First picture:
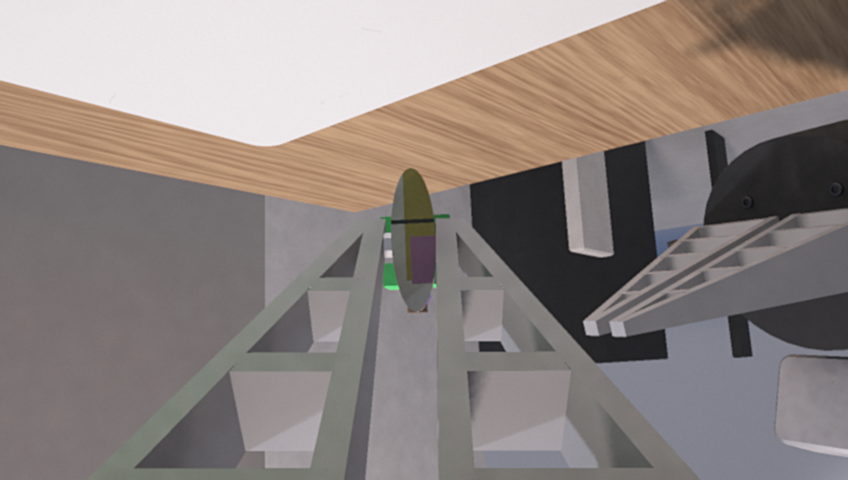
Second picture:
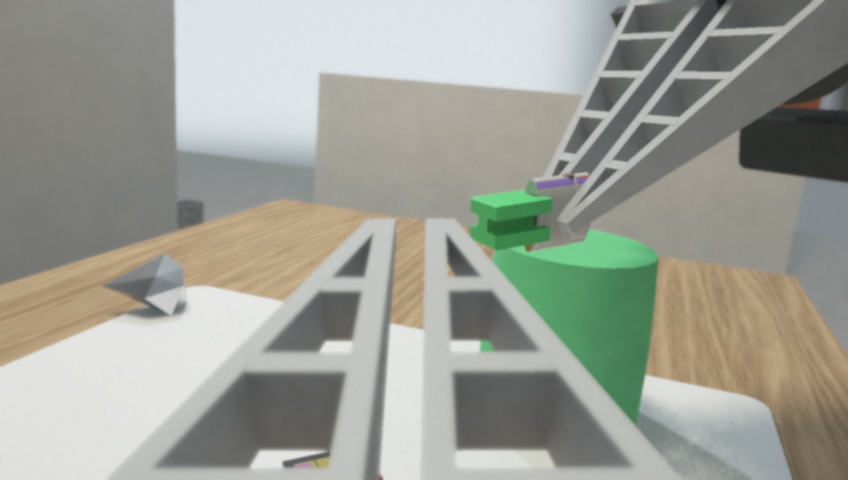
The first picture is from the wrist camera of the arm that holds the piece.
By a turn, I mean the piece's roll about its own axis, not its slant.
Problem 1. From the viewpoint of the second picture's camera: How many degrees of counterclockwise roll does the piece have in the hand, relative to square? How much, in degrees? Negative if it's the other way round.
-2.2
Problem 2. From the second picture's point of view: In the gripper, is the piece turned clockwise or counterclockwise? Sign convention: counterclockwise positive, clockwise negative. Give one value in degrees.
-2.2
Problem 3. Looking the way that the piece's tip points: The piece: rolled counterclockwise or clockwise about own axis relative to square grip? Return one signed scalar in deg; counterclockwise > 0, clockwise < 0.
2.2
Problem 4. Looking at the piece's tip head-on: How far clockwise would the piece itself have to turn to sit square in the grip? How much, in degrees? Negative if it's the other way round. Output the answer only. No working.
-2.2
